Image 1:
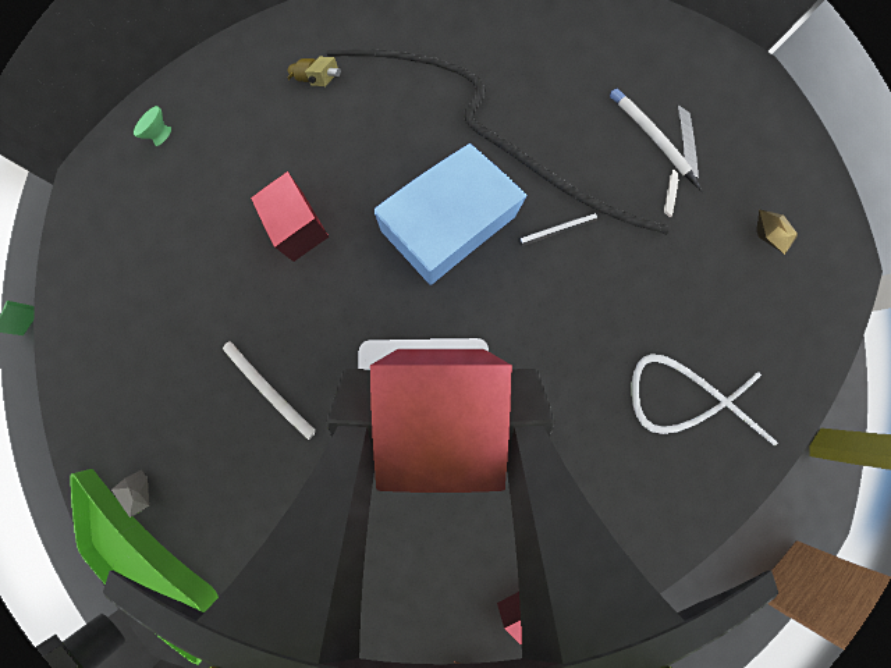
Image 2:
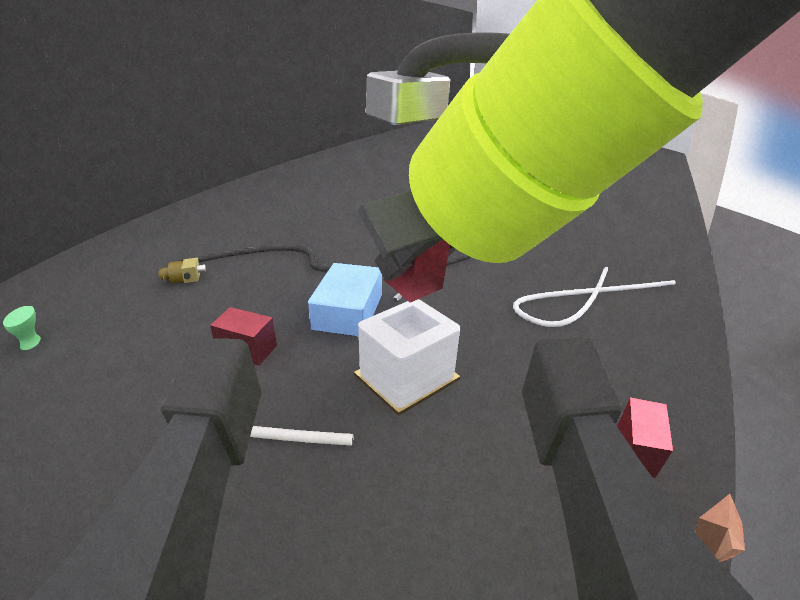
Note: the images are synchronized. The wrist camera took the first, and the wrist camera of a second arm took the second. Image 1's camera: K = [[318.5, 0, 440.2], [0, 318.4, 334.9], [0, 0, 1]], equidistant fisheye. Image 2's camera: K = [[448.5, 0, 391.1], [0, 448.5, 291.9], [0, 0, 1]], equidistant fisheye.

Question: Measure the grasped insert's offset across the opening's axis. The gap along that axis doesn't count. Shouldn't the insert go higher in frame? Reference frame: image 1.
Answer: No

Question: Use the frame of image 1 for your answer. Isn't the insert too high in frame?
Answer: Yes

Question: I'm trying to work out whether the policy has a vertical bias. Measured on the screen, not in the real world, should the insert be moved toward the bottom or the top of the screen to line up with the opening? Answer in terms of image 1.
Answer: Bottom

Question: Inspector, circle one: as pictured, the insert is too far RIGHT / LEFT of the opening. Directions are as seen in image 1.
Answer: Right

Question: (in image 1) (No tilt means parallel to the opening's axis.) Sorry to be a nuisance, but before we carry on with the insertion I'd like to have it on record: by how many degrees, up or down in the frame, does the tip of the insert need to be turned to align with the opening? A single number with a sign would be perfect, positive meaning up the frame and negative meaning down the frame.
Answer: -7°
